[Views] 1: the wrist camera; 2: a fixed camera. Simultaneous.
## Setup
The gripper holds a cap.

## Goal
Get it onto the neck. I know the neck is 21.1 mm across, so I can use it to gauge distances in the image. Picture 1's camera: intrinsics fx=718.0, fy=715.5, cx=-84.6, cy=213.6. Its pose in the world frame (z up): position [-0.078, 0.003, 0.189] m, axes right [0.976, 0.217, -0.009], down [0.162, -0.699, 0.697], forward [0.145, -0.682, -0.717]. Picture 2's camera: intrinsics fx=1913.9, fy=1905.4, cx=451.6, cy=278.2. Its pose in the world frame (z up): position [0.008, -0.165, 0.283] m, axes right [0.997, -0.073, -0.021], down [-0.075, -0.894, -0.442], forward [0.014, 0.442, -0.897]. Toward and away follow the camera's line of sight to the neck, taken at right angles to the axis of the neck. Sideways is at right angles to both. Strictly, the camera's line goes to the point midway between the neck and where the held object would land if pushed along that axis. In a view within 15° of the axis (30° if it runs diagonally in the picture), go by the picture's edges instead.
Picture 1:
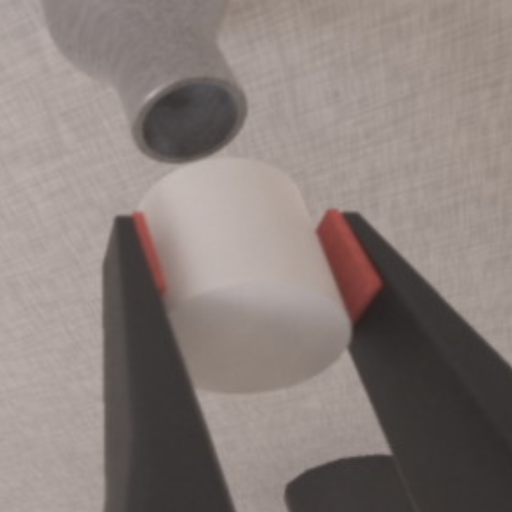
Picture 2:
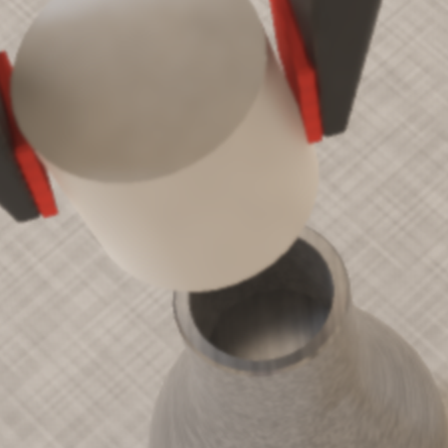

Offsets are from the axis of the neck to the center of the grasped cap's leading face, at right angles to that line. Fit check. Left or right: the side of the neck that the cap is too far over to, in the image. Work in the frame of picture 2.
Left

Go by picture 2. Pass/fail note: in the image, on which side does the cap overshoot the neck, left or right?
Left

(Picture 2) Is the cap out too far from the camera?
Yes

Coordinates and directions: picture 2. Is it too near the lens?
No

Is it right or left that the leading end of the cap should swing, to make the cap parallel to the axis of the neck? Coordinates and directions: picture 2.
left

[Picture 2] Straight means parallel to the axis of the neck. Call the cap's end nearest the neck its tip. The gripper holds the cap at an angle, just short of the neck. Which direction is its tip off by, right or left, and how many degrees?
Right, 7 degrees
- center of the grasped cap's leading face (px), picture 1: (215, 216)
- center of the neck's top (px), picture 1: (189, 122)
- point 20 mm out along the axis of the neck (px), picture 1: (221, 195)
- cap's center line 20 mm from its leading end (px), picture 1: (240, 315)
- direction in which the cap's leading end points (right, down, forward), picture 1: [0.13, -0.69, 0.72]
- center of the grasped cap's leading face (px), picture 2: (204, 186)
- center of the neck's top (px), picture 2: (261, 293)
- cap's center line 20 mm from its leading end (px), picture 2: (151, 92)
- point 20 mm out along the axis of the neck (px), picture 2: (240, 213)
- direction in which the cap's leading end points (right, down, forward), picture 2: [0.14, 0.41, 0.90]
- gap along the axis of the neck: 26.1 mm
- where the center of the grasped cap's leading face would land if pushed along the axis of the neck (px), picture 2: (234, 293)
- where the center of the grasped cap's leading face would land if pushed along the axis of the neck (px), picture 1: (174, 118)

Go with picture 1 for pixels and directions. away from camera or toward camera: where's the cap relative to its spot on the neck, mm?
toward camera, 2.3 mm

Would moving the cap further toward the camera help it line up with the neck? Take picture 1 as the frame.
No
